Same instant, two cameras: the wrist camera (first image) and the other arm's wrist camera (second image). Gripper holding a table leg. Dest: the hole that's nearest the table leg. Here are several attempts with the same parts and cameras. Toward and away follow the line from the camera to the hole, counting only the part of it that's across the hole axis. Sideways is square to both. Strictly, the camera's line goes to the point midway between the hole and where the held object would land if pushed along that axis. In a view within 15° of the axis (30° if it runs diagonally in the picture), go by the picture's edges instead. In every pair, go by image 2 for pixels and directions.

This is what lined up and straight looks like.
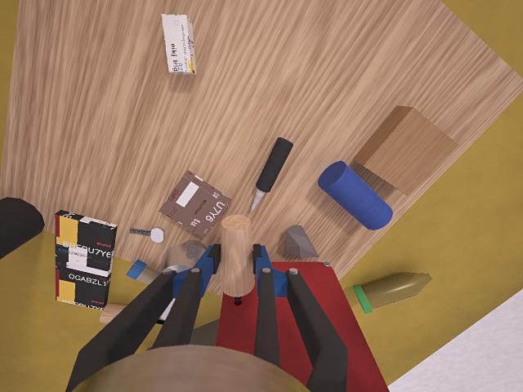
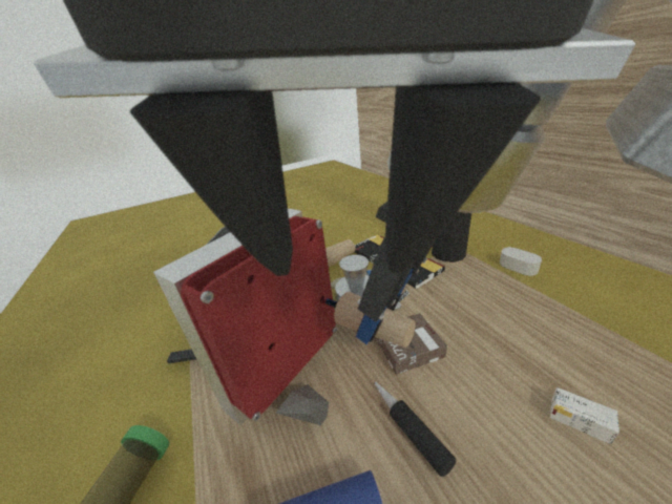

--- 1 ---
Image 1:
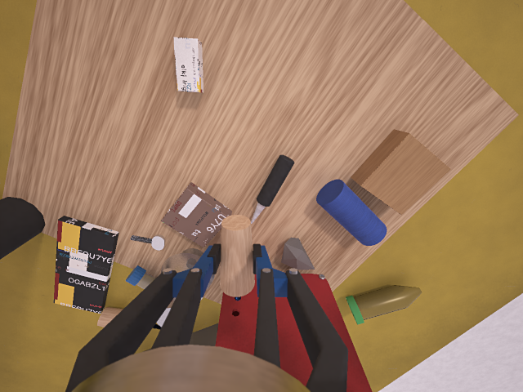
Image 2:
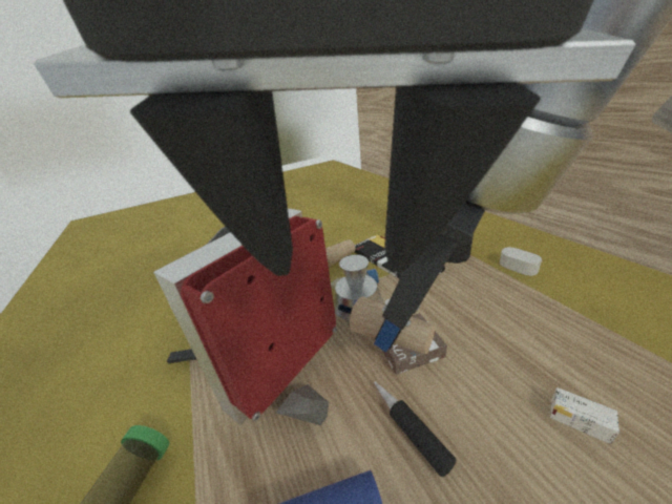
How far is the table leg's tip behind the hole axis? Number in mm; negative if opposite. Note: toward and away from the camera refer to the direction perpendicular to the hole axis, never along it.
-1.6
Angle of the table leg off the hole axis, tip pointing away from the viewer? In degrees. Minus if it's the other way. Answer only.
-2
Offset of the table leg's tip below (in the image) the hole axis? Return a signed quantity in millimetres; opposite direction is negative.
0.7
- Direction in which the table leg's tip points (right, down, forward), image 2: [-0.83, -0.20, 0.52]

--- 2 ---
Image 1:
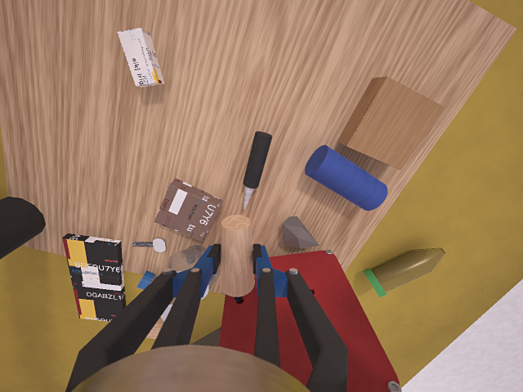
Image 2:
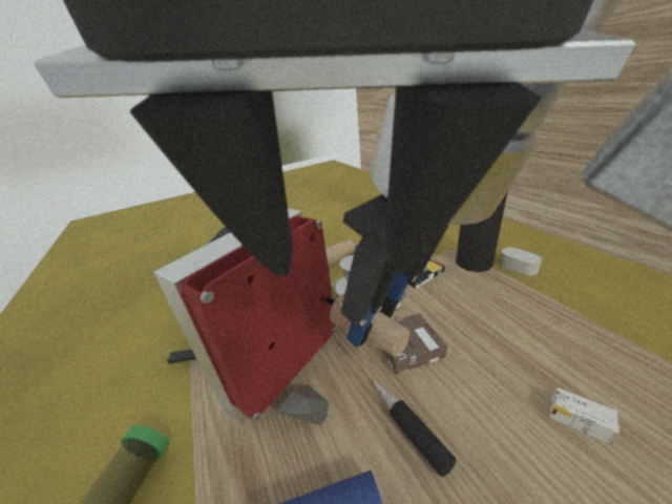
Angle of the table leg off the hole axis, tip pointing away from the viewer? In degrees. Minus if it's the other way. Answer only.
6
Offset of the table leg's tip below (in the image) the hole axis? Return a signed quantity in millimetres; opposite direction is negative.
-1.6
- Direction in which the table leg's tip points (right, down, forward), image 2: [-0.71, -0.29, 0.65]

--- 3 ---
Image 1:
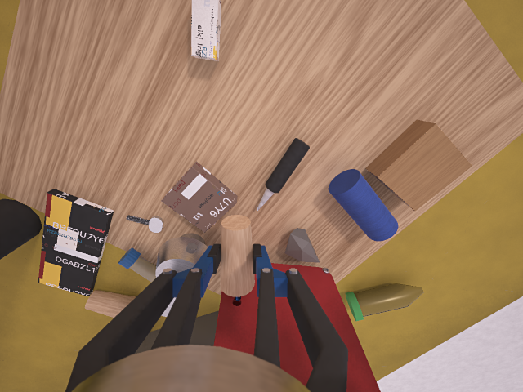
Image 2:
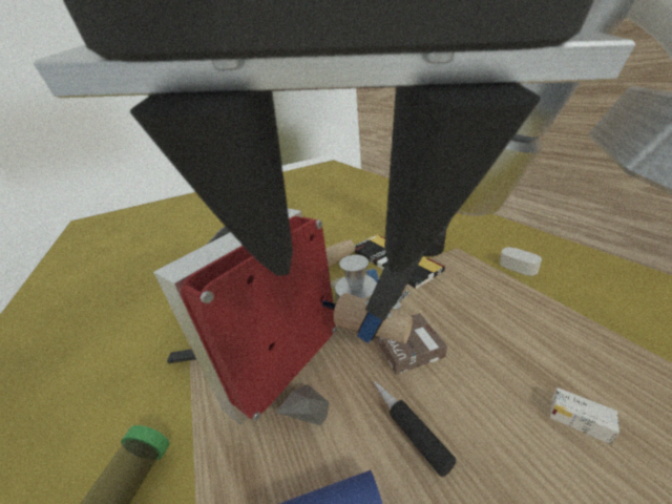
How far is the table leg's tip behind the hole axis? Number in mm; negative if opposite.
2.2
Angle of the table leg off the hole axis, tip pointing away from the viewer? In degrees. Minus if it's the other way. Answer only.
-5
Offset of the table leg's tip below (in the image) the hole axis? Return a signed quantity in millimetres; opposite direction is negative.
2.7
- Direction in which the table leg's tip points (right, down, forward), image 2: [-0.87, -0.18, 0.45]

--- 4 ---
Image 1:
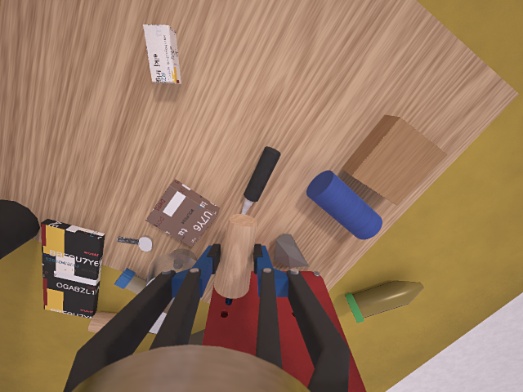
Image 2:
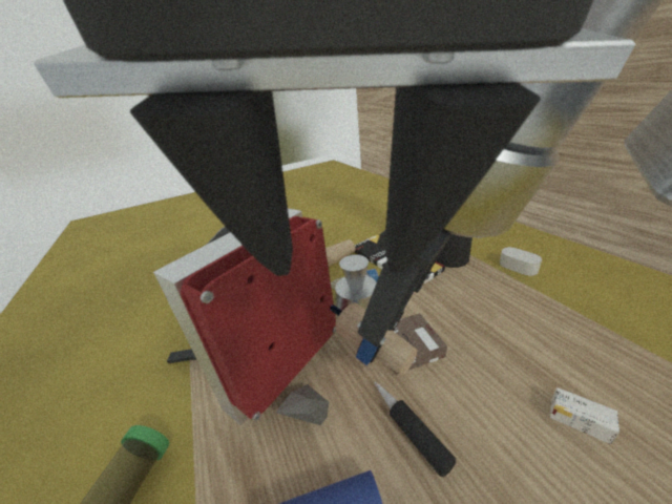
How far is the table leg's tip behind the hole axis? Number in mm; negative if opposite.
-2.4
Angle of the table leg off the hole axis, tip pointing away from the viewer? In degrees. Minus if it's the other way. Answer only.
1
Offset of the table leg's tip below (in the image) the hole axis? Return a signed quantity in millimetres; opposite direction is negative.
3.4
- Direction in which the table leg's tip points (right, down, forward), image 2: [-0.71, -0.38, 0.59]
